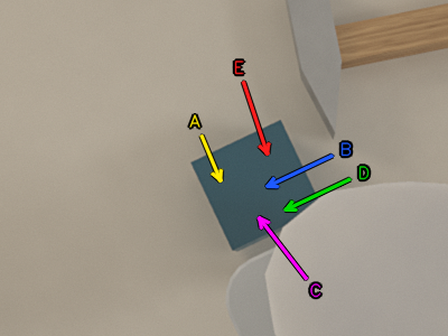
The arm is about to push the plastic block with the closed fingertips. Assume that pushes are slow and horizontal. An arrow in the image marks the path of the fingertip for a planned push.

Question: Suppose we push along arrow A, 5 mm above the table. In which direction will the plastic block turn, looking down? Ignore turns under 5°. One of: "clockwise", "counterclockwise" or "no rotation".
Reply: counterclockwise

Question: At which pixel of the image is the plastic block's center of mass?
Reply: (258, 188)

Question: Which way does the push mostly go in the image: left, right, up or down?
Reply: down
